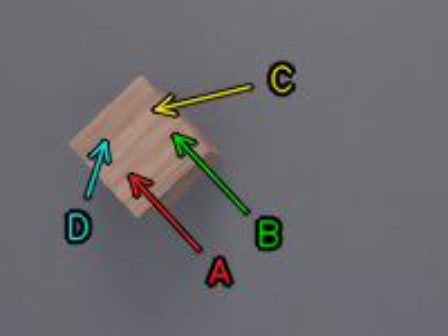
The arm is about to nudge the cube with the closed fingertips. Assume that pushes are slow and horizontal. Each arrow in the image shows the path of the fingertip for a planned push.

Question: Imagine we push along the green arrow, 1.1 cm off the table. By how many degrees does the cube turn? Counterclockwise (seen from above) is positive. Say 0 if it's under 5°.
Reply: 35
